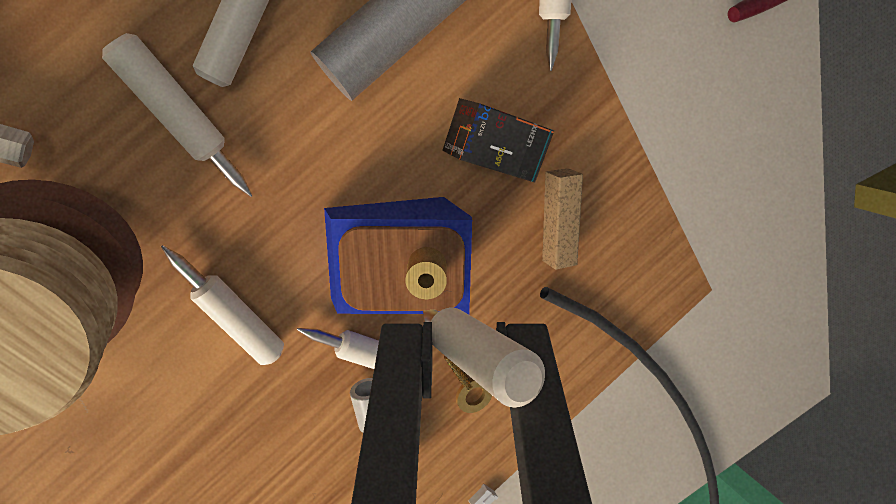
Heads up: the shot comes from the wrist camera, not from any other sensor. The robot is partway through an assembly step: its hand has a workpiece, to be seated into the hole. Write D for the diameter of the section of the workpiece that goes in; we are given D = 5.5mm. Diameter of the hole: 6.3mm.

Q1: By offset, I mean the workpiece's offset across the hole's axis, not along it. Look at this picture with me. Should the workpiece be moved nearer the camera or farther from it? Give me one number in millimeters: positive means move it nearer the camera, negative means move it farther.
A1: -1.4 mm
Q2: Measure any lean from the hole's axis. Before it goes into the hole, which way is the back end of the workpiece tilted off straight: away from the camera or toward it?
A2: The back end is tilted 15° toward the camera.
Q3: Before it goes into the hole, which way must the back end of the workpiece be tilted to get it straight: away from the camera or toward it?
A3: The back end must be tilted 15° away from the camera.
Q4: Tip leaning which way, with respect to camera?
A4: Away from the camera.
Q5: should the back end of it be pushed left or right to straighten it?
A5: left
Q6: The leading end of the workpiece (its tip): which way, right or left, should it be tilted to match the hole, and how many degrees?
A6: Right, 20°
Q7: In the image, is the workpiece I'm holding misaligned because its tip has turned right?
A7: No
